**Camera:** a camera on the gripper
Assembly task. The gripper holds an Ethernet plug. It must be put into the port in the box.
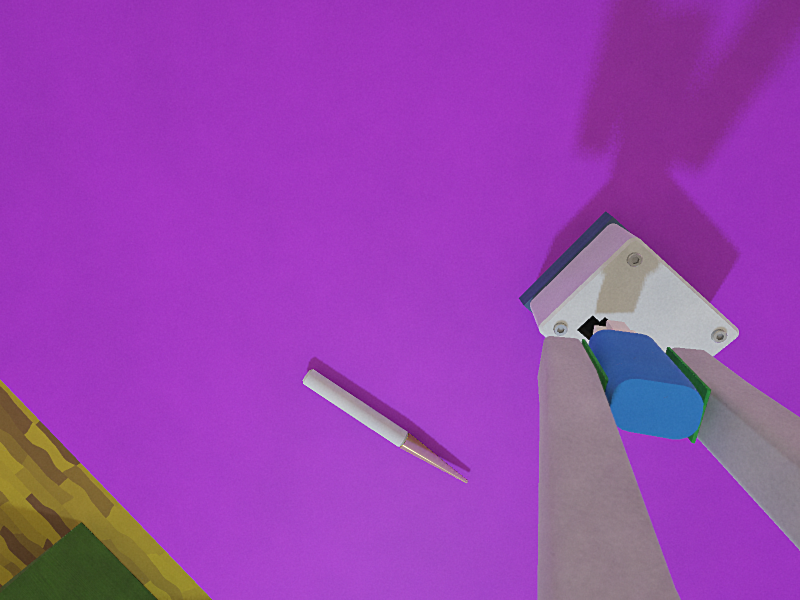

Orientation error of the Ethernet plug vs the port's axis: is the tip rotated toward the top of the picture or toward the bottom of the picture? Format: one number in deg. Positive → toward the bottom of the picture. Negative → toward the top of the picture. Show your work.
Tip at (612, 337)
50 mm back along its center line: (649, 400)
If it were straight, that would be at (679, 431)
The difference has a component of 27.6 px toward the top of the picture
At about 4.1 px/mm, that's 27.6 / 4.1 = 6.7 mm
Its rear end leans asin(6.7 / 50) = 8° that way, so its tip points toward the bottom of the picture
=> 8
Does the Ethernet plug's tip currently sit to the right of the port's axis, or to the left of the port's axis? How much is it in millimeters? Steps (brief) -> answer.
Tip at (612, 337), port at (597, 333)
Gap along the axis ≈ 8.9 mm
Pushed straight in, it lands at (604, 326)
Its miss has a component of 5.7 px to the right
Scale that way ≈ 3.16 px/mm
Offset = 5.7 / 3.16 = 1.8 mm
=> Right, 1.8 mm
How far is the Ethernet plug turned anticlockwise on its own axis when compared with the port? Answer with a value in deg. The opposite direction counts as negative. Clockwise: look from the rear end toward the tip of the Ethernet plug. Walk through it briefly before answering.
Across its tip, its midline runs from (592, 335) to (632, 340)
Matched to the port, that would run from (598, 325) to (626, 350)
So it's rolled about 36° anticlockwise
=> 36
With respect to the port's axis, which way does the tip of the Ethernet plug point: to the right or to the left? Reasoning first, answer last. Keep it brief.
Tip at (612, 337)
50 mm back along its center line: (649, 400)
If it were straight, that would be at (679, 431)
The difference has a component of 33.1 px to the left
At about 4.88 px/mm, that's 33.1 / 4.88 = 6.8 mm
Its rear end leans asin(6.8 / 50) = 8° that way, so its tip points to the right
=> Right
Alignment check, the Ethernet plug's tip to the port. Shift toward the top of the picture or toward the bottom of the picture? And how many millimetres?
Down, 2.6 mm
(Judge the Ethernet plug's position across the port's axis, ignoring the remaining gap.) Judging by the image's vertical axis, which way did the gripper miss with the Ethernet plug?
Up
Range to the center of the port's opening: 17.5 cm
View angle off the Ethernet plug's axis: 18 deg
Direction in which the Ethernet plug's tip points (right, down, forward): [0.24, -0.20, 0.95]
